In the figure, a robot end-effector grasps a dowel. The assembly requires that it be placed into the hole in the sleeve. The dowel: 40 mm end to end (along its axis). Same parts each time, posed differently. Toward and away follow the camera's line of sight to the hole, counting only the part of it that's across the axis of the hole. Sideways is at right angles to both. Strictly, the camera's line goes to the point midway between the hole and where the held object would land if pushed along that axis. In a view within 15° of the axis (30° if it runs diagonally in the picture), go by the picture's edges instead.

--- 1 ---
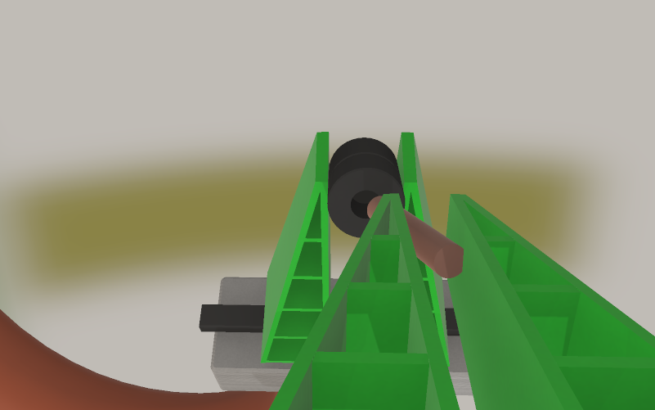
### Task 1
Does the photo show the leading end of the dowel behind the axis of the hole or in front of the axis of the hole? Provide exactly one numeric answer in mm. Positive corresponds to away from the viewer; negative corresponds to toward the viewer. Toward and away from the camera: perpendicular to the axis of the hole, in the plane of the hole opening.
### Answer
0.7
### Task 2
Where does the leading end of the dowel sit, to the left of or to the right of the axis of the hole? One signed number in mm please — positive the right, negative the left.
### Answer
3.3
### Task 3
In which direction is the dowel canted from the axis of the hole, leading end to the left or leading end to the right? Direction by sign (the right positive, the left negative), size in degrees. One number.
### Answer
-17
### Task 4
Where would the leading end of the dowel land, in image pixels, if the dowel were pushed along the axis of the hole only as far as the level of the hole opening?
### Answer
(379, 205)
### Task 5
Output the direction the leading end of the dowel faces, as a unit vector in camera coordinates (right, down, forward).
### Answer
[-0.23, -0.28, 0.93]

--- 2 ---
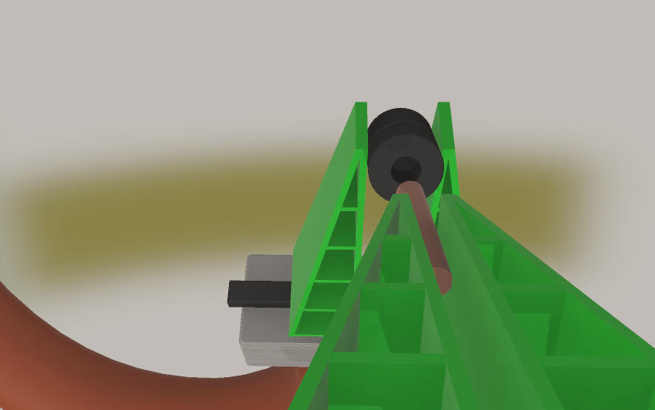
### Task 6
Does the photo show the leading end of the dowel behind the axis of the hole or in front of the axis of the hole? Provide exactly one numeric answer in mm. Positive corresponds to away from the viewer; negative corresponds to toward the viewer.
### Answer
2.2
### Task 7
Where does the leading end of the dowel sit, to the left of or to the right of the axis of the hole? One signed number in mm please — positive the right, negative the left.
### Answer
-0.5
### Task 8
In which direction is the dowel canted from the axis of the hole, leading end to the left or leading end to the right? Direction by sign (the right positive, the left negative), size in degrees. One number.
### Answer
-1
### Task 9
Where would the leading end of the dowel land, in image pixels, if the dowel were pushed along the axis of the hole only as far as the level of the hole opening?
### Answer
(406, 178)
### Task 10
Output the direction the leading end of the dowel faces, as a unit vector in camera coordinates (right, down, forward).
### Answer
[0.01, -0.47, 0.88]

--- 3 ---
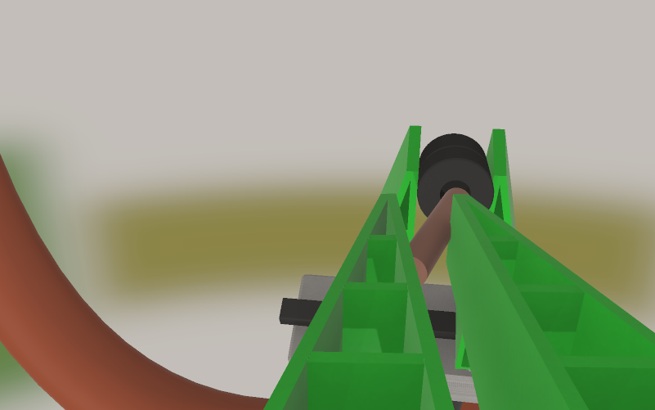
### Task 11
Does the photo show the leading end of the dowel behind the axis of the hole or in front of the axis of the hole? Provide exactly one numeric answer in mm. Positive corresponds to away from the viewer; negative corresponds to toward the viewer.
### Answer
-2.0
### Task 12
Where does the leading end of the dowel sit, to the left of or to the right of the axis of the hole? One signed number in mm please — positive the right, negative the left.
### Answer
0.3
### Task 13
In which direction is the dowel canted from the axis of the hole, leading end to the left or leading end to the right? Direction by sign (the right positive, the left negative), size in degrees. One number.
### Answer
15
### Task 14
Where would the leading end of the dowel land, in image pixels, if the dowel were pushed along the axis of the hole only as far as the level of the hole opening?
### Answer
(455, 187)
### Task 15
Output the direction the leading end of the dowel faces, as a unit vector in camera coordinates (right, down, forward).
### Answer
[0.41, -0.38, 0.83]

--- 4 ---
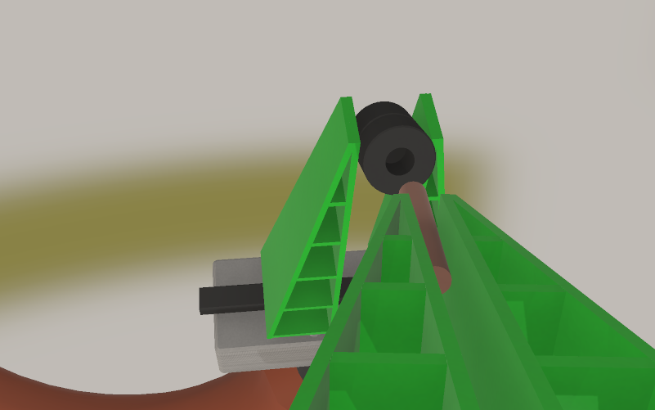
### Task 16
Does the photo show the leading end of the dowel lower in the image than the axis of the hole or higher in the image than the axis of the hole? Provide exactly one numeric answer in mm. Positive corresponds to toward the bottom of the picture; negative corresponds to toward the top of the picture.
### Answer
3.3
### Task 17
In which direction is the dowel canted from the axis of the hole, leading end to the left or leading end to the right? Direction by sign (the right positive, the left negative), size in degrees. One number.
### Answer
9
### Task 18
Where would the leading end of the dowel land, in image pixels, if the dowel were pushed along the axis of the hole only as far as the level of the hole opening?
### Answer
(399, 173)
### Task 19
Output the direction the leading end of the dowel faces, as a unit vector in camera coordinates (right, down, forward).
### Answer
[0.04, -0.47, 0.88]

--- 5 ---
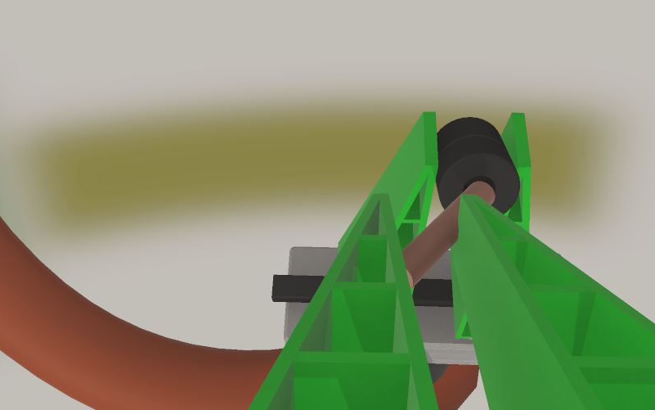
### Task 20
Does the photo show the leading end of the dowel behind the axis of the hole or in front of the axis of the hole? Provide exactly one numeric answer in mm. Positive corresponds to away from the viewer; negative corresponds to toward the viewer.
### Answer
-0.5
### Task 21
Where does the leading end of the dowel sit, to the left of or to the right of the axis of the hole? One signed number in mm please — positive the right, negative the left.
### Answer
0.2
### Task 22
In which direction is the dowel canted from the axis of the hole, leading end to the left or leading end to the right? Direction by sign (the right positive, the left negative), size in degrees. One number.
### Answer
30
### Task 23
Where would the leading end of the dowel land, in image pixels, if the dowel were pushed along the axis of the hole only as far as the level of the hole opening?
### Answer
(479, 188)
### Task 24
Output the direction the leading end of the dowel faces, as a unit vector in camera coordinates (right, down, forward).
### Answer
[0.59, -0.45, 0.67]

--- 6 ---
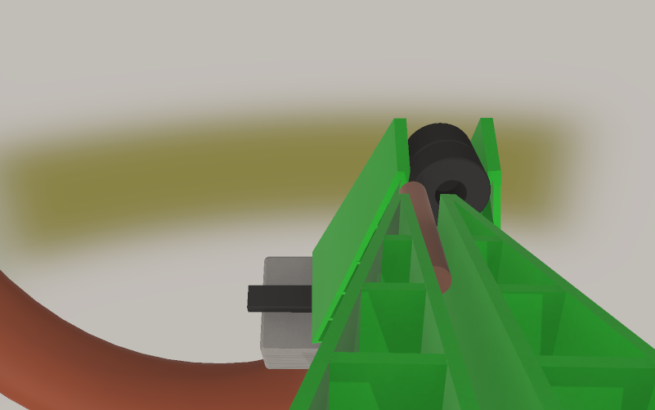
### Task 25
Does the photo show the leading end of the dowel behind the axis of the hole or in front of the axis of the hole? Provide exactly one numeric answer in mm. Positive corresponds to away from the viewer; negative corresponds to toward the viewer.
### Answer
-3.5
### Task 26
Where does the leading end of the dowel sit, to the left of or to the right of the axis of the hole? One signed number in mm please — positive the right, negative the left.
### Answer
-8.8
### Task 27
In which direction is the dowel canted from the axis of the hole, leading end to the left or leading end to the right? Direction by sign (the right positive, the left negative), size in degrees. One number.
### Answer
0
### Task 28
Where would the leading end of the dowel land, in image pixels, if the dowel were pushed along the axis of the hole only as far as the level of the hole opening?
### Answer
(412, 193)
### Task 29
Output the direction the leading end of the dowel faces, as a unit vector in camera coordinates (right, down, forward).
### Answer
[0.04, -0.47, 0.88]

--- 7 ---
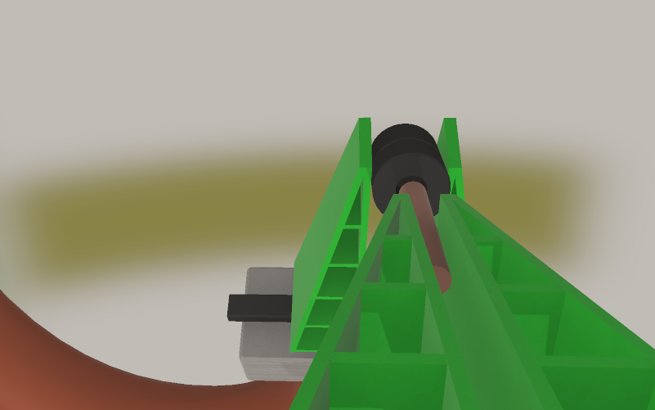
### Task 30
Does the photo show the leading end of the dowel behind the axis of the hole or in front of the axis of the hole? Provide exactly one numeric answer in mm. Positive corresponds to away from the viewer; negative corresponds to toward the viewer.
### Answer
0.0
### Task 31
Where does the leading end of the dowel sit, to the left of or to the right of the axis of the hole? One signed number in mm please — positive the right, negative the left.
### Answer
0.0
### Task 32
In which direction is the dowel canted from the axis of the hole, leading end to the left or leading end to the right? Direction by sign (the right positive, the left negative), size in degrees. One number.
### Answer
0
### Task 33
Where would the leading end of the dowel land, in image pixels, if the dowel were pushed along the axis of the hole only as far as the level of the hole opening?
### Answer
(411, 189)
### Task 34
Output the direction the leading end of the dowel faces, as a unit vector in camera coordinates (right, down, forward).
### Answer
[0.04, -0.47, 0.88]

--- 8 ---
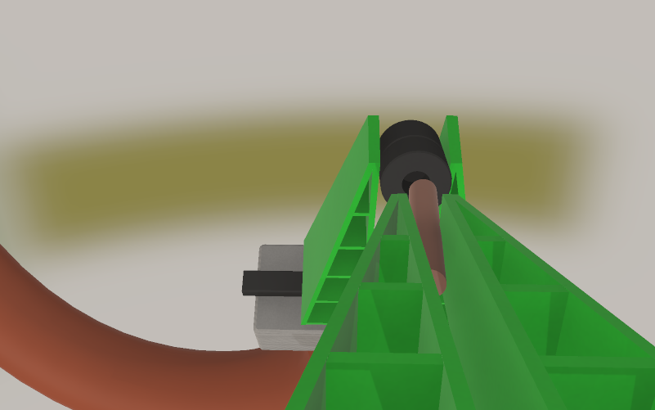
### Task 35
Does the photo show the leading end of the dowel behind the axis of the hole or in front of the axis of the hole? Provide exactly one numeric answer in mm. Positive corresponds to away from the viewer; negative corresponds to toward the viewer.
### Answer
-6.6
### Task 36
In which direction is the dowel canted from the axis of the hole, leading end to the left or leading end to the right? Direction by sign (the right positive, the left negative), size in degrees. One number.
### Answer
4
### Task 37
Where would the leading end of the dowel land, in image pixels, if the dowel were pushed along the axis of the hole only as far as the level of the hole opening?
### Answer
(415, 161)
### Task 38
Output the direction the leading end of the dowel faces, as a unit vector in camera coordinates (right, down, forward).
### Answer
[0.12, -0.50, 0.86]
